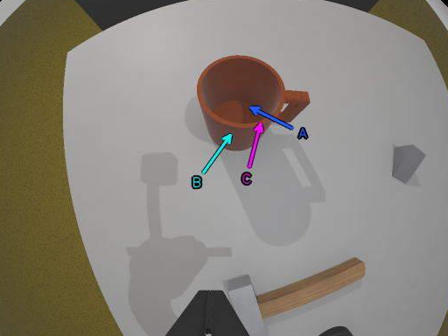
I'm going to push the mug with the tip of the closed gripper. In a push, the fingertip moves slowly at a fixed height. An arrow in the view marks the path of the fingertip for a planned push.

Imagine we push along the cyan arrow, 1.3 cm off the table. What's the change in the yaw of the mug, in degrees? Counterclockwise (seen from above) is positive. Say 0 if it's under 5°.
0
